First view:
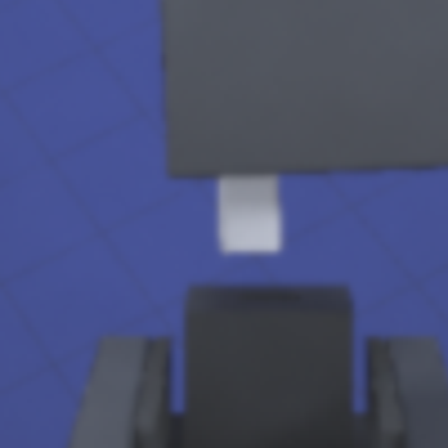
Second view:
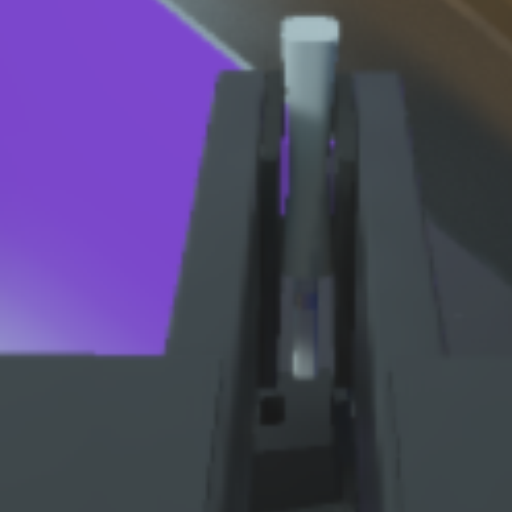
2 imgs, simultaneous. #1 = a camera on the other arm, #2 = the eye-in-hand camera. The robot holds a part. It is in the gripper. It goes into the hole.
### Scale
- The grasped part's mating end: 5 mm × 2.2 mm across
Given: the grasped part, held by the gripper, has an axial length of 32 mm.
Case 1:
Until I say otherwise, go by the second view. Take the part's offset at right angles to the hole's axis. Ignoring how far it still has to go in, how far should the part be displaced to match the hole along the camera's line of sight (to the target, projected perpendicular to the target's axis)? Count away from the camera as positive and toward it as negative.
-1.2 mm

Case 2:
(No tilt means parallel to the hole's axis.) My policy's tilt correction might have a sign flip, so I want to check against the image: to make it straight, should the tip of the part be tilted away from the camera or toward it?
The tip should be tilted away from the camera.

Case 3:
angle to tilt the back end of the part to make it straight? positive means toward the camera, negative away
+2°

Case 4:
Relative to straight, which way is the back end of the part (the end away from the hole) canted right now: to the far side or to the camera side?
Far side

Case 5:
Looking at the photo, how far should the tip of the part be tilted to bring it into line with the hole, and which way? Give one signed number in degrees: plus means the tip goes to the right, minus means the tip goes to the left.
7°

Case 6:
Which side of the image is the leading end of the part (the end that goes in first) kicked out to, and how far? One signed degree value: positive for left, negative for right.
7°

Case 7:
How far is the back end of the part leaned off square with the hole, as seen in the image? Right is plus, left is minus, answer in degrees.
7°

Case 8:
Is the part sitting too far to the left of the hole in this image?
No

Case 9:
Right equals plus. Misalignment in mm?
3.5 mm

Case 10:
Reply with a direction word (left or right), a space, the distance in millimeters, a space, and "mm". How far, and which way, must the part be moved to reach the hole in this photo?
left 3.5 mm
